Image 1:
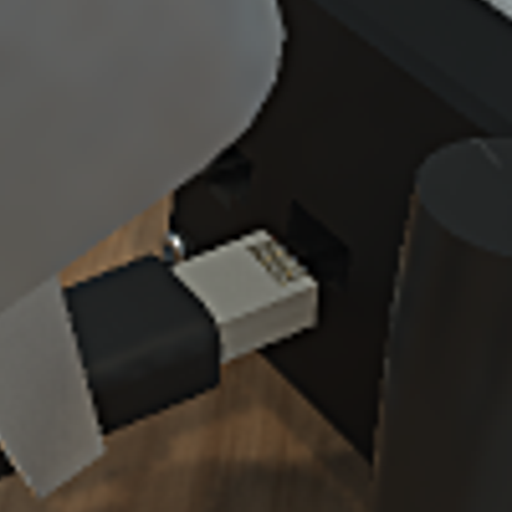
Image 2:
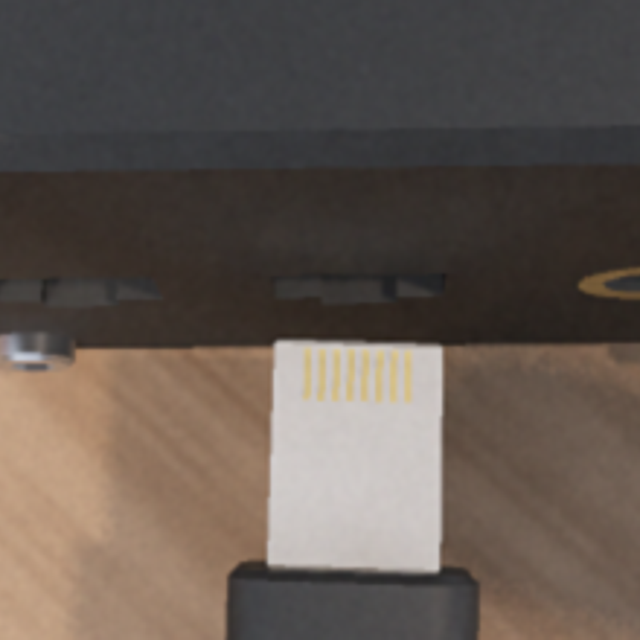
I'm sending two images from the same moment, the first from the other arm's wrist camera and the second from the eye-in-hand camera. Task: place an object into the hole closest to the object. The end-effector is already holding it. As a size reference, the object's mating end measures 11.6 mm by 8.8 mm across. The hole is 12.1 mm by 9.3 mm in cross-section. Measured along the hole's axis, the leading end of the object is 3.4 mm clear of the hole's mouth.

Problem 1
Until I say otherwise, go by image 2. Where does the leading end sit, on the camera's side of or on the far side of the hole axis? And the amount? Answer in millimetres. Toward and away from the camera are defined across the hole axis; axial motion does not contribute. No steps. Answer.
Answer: far side, 3.5 mm
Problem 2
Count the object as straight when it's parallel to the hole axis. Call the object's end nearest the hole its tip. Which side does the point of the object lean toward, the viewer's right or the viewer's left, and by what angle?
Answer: The viewer's right, 2°
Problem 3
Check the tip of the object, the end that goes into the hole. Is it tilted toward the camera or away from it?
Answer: Toward the camera
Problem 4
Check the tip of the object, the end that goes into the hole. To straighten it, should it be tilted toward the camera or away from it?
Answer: Away from it
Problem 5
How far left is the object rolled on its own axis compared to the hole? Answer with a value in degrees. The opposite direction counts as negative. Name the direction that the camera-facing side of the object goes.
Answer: -1
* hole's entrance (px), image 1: (317, 246)
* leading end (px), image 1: (290, 275)
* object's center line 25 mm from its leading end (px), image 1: (114, 348)
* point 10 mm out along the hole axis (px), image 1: (250, 267)
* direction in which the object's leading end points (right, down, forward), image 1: [0.91, -0.33, 0.26]
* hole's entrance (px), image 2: (358, 286)
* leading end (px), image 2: (358, 344)
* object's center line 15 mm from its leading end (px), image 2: (353, 567)
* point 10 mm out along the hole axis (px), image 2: (360, 433)
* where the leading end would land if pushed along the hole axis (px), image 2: (357, 296)
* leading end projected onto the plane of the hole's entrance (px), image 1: (312, 268)
